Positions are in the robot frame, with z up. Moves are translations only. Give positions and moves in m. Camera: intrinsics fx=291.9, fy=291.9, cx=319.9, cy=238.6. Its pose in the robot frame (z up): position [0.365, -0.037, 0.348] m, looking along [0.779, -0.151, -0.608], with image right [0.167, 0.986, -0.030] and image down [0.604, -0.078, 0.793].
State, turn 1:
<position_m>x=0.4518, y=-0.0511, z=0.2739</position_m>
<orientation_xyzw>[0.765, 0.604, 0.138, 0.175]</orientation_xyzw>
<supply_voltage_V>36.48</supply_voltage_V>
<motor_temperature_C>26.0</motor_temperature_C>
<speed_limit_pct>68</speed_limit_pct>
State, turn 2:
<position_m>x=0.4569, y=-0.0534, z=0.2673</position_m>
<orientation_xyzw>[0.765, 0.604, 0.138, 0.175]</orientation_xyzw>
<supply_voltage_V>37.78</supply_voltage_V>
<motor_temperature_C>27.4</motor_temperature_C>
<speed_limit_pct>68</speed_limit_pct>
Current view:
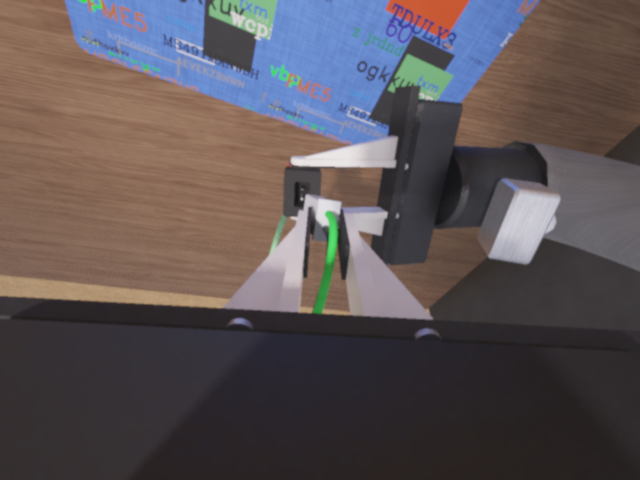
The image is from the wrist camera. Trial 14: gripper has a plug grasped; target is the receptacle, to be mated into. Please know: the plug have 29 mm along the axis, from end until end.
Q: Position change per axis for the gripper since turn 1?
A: x=0.0051, y=-0.0023, z=-0.0066
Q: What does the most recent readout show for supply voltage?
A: 37.78 V
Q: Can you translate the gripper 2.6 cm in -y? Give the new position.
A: x=0.4569, y=-0.0794, z=0.2673
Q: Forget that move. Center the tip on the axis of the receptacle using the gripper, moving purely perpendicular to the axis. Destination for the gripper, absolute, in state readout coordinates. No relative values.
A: x=0.4569, y=-0.0585, z=0.2683
